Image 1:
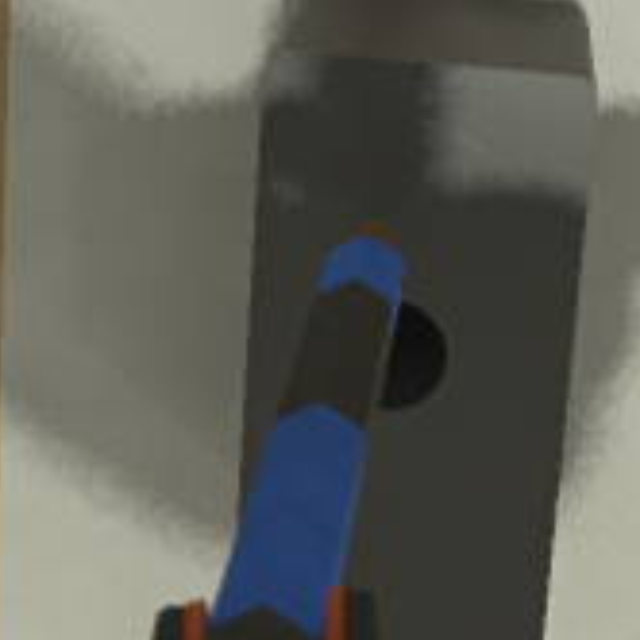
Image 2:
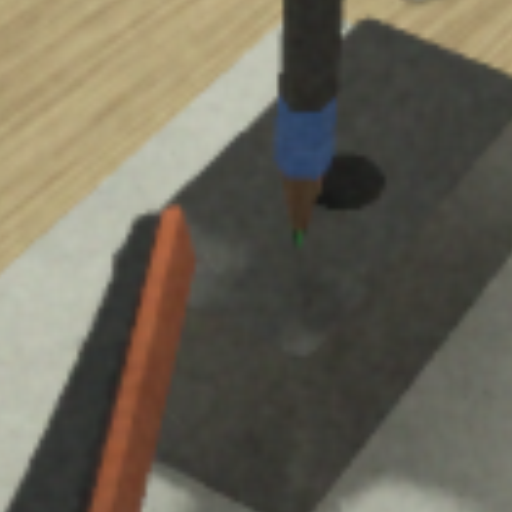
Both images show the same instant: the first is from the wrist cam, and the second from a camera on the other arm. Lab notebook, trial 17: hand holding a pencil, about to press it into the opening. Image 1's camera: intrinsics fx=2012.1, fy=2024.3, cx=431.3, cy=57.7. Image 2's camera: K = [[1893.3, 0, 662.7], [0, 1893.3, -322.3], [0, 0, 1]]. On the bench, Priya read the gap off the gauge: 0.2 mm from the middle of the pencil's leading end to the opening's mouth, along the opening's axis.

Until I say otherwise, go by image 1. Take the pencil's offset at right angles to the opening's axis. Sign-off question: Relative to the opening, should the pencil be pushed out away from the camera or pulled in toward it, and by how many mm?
Out away from the camera, 16.2 mm
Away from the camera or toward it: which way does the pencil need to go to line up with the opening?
away
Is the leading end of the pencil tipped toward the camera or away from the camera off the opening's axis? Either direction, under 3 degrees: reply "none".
none
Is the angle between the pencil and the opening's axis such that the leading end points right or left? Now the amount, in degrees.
right, 1 degree
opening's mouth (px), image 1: (387, 355)
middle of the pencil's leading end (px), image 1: (380, 219)
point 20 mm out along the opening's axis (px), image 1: (375, 427)
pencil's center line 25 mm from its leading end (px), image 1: (359, 296)
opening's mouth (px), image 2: (343, 181)
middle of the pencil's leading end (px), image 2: (297, 245)
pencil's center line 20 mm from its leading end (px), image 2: (303, 152)
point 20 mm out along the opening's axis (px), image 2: (349, 89)
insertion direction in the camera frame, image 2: [-0.13, 0.88, 0.46]
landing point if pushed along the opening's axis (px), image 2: (297, 246)
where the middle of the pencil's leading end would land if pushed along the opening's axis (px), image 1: (380, 219)
